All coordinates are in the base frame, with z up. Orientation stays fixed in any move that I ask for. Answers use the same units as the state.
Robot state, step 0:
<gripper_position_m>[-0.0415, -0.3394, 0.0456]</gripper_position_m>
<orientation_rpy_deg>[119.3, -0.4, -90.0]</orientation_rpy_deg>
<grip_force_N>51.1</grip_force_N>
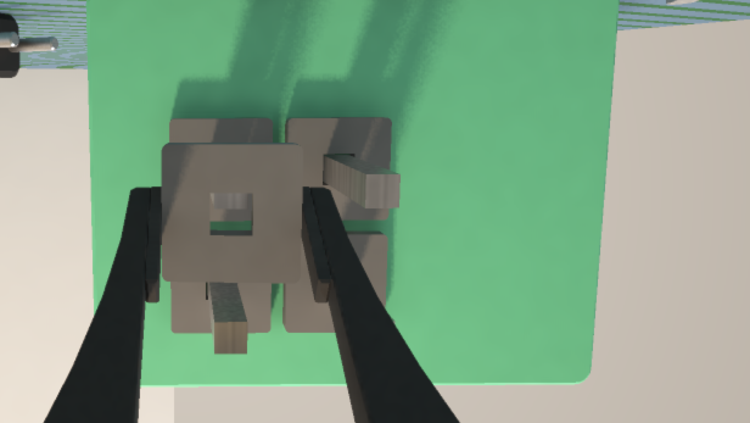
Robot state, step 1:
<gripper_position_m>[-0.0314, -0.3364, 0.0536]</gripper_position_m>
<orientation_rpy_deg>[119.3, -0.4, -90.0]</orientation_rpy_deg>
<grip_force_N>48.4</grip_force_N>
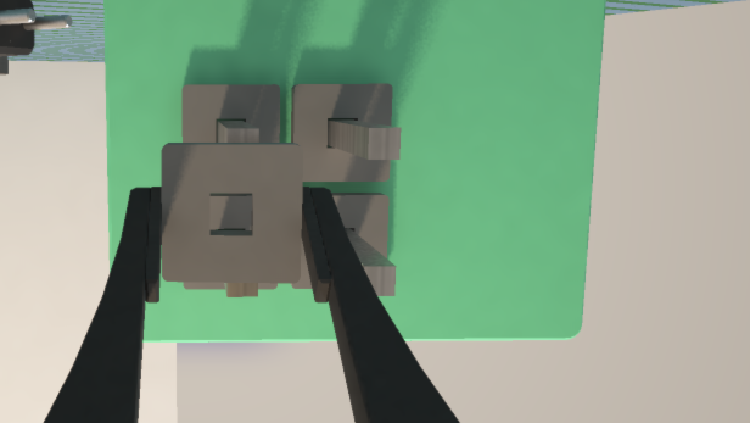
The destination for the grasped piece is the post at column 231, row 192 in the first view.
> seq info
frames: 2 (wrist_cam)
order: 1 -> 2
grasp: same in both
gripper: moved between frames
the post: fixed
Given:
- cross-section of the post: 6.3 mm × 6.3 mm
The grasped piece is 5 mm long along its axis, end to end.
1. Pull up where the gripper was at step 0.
[-0.0415, -0.3394, 0.0456]
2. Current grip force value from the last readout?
48.4 N
